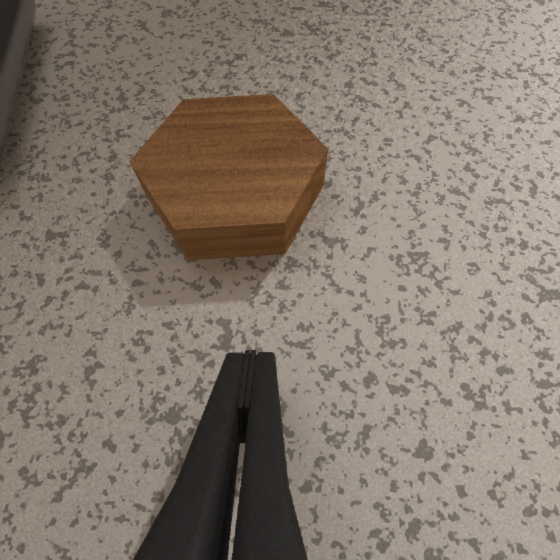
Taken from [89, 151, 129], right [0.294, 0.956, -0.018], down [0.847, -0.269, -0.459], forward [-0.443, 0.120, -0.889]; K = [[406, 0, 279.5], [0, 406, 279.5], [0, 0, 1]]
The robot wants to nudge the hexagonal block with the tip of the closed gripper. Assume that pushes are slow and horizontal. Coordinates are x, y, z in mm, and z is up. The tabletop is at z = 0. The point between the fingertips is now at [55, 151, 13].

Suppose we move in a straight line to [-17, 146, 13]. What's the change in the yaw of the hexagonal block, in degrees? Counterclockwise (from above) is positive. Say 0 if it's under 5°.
-24
